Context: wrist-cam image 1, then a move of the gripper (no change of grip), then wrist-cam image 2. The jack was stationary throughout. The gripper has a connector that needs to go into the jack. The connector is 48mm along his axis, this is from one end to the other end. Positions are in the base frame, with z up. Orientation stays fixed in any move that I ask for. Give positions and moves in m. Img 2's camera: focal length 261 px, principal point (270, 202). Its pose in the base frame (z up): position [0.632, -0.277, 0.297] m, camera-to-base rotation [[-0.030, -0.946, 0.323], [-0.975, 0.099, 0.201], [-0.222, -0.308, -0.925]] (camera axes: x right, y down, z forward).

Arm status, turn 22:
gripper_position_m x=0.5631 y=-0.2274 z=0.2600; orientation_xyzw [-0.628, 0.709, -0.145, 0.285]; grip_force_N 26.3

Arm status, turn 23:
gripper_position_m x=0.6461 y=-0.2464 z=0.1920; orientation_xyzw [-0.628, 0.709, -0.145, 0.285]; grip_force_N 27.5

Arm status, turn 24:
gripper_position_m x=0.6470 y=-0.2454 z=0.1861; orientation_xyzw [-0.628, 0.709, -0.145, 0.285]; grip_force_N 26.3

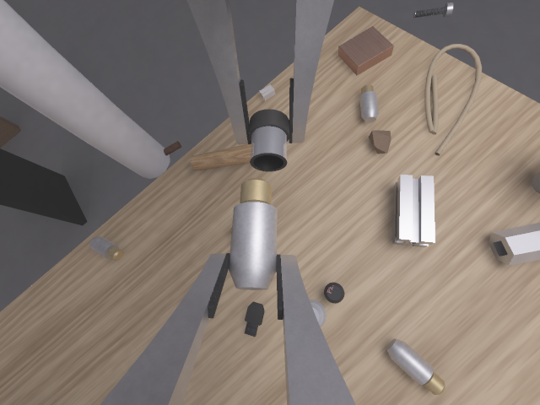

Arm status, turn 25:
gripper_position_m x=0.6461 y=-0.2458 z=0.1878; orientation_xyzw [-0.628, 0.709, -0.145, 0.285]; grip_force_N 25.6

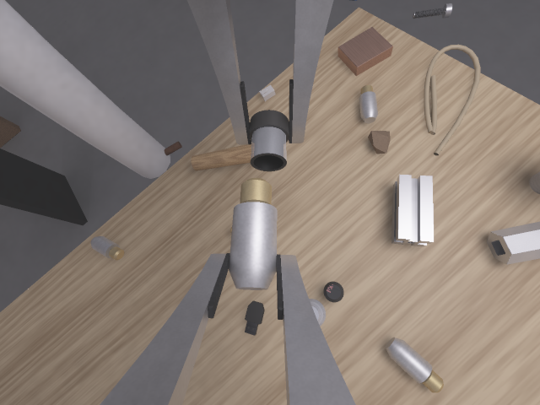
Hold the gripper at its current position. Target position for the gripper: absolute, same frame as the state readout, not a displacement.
x=0.6461 y=-0.2458 z=0.1878
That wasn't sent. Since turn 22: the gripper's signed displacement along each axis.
x=0.0830 y=-0.0184 z=-0.0722
